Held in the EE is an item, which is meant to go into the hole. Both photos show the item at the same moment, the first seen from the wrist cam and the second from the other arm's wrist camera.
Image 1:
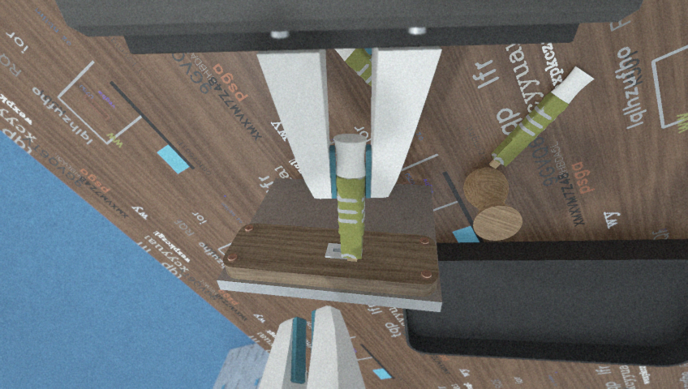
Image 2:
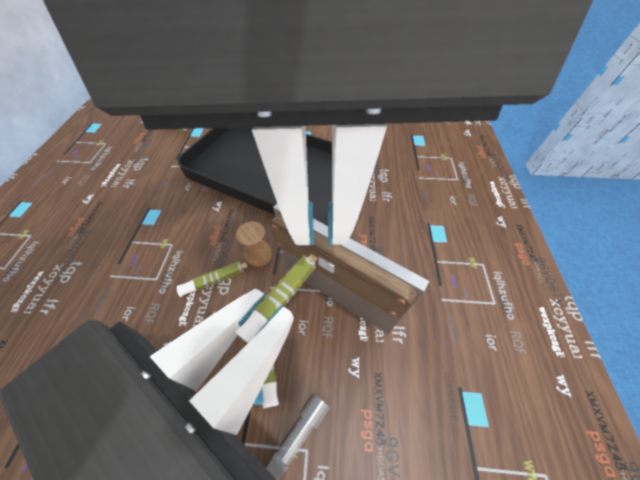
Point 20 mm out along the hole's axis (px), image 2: [308, 288]
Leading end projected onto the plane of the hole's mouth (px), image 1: [352, 262]
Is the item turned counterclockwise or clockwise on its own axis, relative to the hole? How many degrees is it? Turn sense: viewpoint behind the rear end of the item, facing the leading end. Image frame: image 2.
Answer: Can't tell exactly from this view: somewhere between 9° clockwise and 22° counterclockwise. A closer look or another angle would help.
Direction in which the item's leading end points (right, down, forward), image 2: [0.59, -0.65, 0.47]
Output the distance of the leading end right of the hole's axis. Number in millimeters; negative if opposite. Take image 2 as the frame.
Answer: -10
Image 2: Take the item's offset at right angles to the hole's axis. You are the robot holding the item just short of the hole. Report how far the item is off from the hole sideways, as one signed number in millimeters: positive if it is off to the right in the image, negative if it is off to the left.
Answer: -10 mm
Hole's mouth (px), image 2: [325, 265]
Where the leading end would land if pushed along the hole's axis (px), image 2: [315, 254]
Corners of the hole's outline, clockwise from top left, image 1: [333, 248], [343, 248], [342, 252], [332, 251]
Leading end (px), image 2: [314, 256]
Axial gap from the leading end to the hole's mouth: 2 mm
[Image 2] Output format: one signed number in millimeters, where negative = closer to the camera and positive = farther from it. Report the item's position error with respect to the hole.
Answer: -4
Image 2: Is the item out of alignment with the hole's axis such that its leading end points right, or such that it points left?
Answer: Right
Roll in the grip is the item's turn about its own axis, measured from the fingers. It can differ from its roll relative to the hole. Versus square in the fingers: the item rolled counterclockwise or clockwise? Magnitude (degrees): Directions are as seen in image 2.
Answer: Hard to tell from this view: somewhere between 34° clockwise and 3° clockwise. I'd look again from closer, or from another side.
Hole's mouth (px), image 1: [338, 250]
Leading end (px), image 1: [352, 259]
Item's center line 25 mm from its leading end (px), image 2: [289, 284]
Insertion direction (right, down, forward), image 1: [0.04, 0.81, 0.58]
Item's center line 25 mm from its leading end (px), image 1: [351, 220]
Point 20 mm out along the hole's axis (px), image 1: [335, 219]
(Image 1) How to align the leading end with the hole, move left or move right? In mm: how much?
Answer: 7 mm left
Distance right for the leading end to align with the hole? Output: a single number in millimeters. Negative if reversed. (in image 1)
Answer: -7
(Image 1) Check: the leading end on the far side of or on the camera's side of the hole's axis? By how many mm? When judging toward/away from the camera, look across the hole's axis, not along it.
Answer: 8 mm to the camera's side
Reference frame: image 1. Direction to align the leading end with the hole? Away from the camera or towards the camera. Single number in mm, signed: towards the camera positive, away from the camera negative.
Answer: -8
